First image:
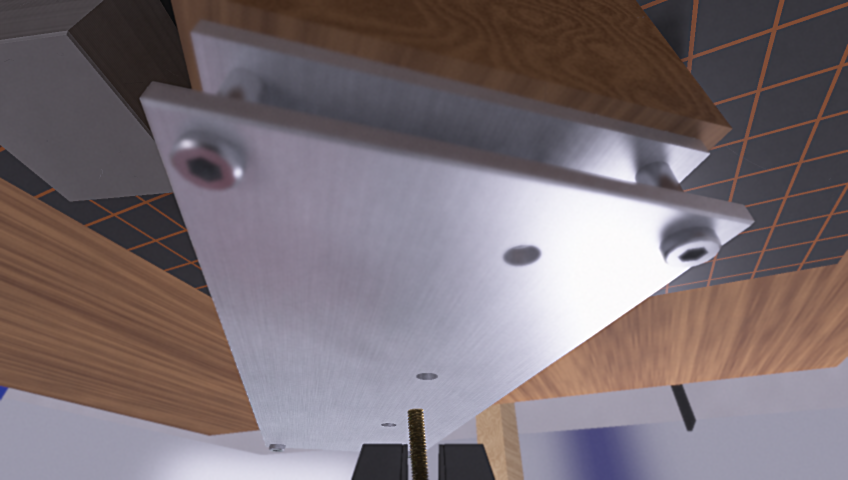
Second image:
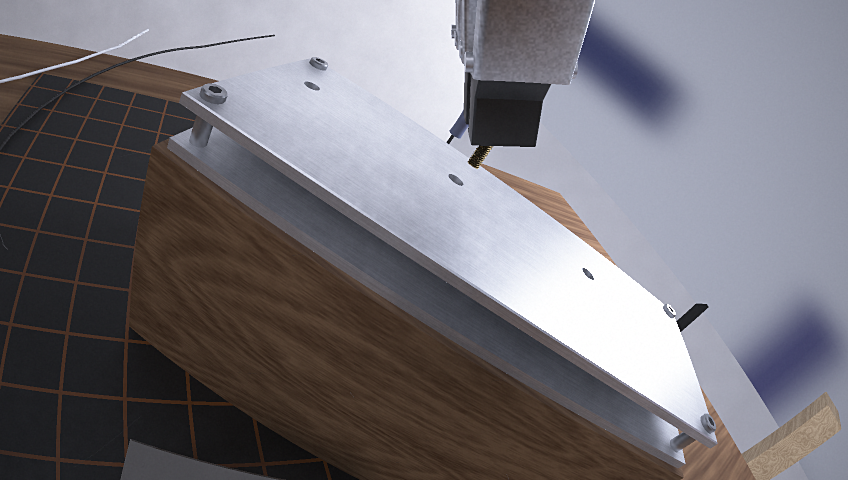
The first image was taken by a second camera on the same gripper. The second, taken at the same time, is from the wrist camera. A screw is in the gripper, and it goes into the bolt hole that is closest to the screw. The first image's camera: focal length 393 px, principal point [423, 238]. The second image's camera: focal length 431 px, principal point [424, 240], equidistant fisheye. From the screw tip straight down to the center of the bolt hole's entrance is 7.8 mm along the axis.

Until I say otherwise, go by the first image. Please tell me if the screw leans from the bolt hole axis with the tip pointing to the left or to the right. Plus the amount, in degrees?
Left, 6°

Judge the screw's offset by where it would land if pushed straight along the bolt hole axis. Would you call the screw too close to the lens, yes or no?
No

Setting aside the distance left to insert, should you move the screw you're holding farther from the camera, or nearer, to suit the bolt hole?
Nearer
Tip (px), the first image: [415, 410]
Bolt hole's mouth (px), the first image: [427, 376]
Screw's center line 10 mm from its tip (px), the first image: [418, 458]
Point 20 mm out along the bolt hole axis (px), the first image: [426, 469]
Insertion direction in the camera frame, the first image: [0.01, -0.79, 0.61]
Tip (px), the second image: [472, 165]
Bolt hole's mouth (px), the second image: [455, 179]
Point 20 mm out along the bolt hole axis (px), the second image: [493, 128]
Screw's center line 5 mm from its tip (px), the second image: [482, 151]
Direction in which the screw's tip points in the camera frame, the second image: [-0.52, 0.74, 0.42]
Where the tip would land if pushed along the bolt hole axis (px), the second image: [458, 184]
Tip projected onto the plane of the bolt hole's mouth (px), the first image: [415, 377]
